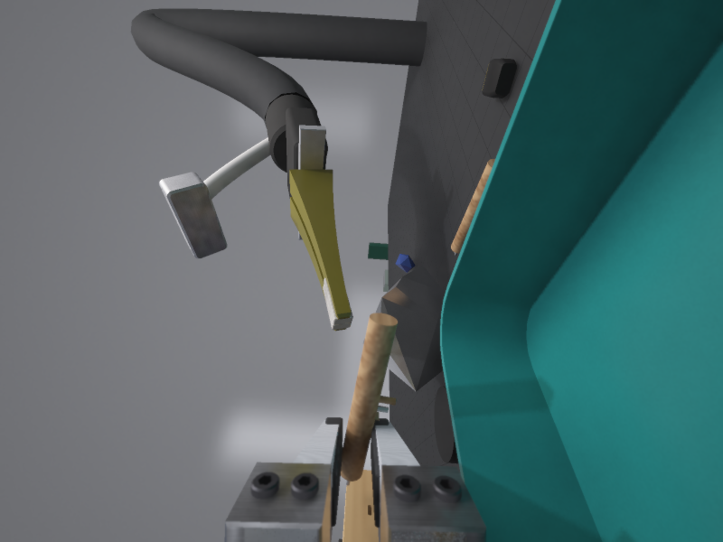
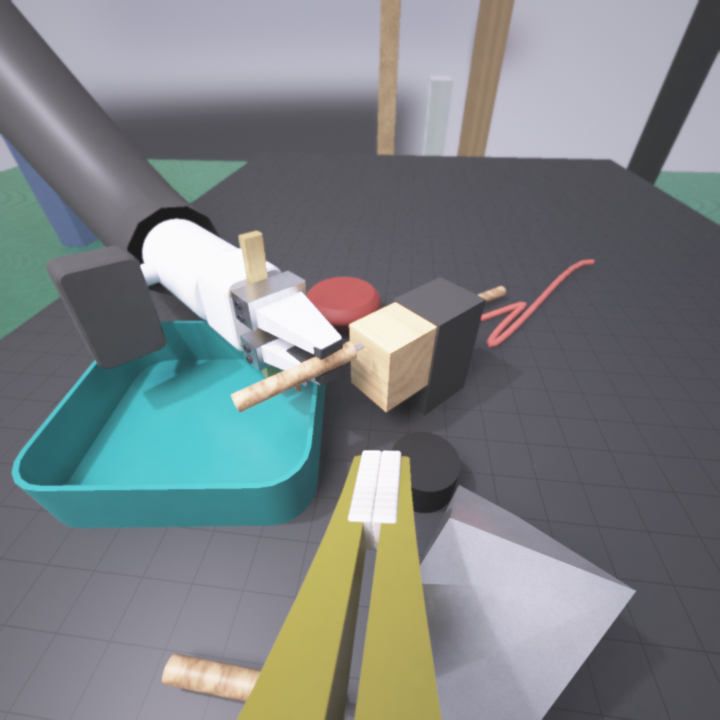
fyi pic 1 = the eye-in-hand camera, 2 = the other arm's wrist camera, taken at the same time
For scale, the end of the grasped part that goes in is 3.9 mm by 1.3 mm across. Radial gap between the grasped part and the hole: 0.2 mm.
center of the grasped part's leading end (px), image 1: (348, 480)
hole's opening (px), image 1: (369, 510)
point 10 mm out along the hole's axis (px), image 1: (371, 484)
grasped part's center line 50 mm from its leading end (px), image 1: (372, 368)
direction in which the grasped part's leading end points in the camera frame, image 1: [-0.18, 0.95, 0.26]
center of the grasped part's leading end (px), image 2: (361, 345)
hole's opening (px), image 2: (365, 348)
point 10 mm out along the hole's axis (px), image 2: (351, 356)
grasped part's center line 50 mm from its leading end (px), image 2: (272, 386)
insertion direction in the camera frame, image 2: [0.77, -0.42, 0.48]
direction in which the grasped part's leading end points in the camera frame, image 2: [0.86, -0.41, 0.30]
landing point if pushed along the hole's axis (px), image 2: (371, 340)
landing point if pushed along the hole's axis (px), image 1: (347, 496)

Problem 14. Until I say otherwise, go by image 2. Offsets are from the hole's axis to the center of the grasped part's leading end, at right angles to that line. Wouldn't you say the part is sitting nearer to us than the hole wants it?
Yes

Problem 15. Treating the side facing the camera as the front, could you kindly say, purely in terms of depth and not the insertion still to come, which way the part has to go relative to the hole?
Toward the back

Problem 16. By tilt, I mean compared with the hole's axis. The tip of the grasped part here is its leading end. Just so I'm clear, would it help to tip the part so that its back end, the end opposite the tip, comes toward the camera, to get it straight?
Yes

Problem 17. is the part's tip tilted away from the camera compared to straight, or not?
no

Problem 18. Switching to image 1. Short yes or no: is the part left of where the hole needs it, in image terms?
Yes

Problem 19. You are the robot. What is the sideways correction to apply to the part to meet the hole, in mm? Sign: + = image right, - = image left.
+9.0 mm
